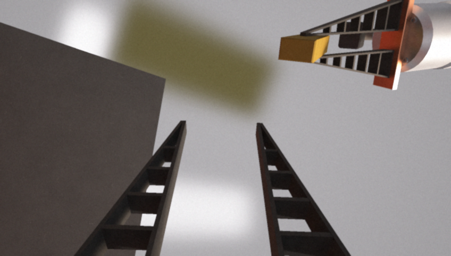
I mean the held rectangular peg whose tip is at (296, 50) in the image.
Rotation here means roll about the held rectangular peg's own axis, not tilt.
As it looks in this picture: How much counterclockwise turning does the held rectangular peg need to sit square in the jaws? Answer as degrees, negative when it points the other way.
+4.1
